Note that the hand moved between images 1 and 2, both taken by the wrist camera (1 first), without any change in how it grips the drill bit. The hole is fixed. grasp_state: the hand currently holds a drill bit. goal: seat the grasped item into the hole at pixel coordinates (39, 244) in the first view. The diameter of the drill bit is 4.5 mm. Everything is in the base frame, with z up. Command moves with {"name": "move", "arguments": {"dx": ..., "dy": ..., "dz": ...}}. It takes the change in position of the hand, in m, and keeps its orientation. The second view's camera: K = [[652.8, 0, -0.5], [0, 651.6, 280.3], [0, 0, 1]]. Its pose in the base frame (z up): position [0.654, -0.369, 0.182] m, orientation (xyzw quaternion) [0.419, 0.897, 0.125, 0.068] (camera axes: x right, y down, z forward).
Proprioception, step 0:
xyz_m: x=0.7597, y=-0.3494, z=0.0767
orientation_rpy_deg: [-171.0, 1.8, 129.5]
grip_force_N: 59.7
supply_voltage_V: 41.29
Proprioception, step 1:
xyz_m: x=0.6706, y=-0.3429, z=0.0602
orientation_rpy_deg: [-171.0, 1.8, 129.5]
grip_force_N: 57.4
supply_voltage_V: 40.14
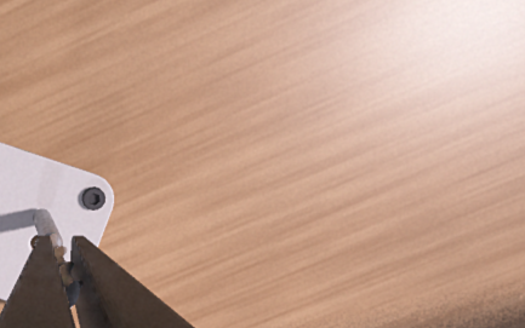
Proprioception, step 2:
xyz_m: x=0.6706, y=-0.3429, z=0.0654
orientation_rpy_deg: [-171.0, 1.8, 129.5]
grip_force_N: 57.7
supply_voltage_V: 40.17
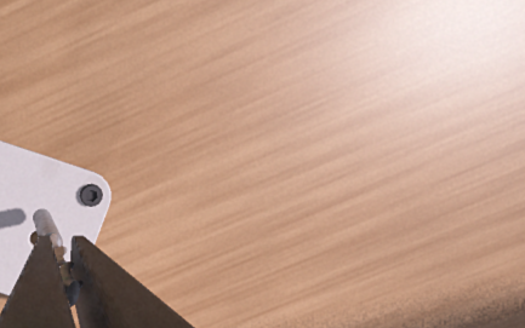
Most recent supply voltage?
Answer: 40.17 V
